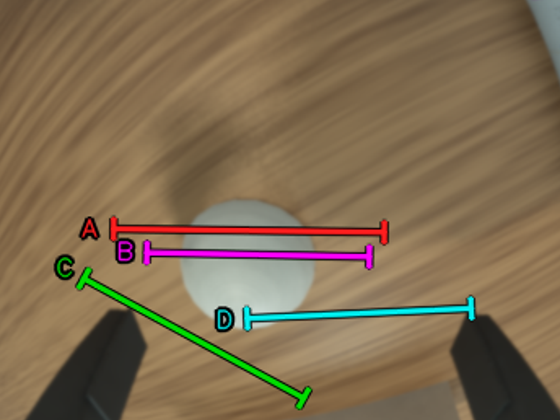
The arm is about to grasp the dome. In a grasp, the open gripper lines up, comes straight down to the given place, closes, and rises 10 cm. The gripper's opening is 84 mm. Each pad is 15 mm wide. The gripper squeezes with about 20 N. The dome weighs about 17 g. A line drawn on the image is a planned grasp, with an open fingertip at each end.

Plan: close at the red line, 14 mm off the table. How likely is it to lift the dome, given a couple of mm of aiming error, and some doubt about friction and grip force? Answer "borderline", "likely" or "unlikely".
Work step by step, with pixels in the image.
Open fingertips: [113, 228] and [384, 232]
Way in: clear.
The fingers overlap it by 6 mm from their tips.
They meet a corner or a slope.
That's too steep for friction to hold.
Answer: unlikely
